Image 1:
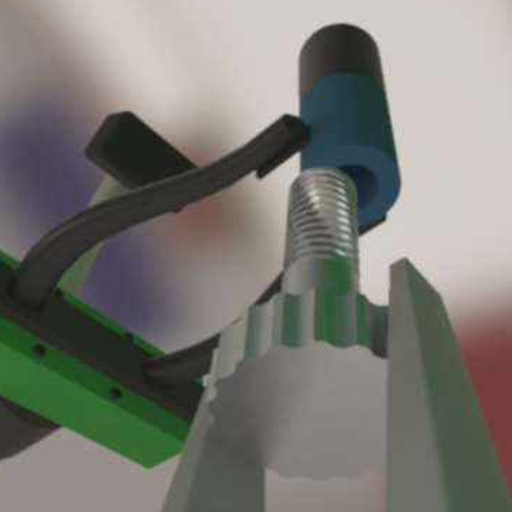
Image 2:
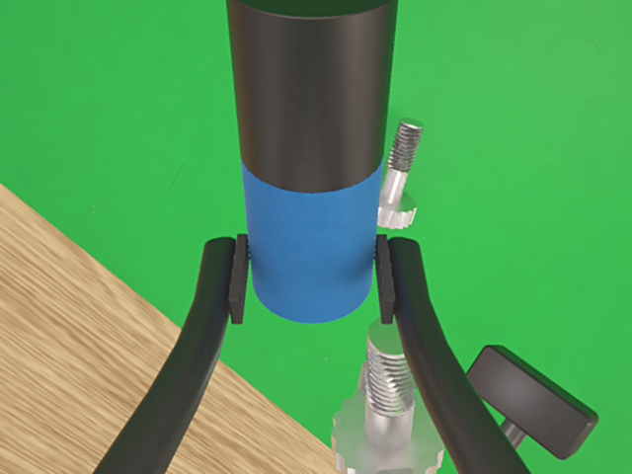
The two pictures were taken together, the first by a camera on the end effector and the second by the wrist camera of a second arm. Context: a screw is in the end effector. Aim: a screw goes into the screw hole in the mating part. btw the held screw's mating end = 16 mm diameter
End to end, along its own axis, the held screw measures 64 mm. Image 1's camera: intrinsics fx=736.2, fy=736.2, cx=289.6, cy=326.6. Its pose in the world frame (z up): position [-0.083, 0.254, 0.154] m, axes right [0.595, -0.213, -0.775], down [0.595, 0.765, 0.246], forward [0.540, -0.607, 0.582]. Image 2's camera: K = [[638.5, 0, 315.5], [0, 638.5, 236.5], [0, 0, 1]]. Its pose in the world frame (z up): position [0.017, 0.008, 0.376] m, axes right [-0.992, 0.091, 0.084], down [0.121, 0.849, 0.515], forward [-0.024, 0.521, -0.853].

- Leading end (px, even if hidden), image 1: (322, 194)
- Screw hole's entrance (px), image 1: (350, 188)
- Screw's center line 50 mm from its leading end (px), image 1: (320, 358)
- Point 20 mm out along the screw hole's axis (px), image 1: (354, 234)
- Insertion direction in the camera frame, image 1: [0.00, -0.74, 0.67]
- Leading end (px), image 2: (394, 334)
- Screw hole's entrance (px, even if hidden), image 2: (312, 276)
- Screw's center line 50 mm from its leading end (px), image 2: (388, 427)
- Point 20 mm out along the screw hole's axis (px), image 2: (312, 329)
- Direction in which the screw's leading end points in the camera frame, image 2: [-0.04, -0.73, -0.68]
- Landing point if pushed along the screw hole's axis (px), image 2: (405, 252)
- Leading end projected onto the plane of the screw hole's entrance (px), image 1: (318, 116)
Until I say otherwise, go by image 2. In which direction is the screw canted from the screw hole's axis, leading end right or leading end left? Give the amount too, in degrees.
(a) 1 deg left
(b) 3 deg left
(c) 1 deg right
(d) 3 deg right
b
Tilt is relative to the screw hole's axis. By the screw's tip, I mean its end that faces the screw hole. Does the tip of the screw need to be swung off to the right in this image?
Yes.
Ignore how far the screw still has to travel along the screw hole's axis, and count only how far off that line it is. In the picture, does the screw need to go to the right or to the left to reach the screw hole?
It needs to go to the left.
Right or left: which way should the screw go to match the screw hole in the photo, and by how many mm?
Left, 22 mm
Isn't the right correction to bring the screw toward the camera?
Yes
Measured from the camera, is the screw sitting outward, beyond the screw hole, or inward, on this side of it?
Outward
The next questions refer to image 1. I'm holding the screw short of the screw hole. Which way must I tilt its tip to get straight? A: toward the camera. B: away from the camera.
A
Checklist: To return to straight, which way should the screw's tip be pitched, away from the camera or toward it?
The tip should be pitched 2° toward the camera.
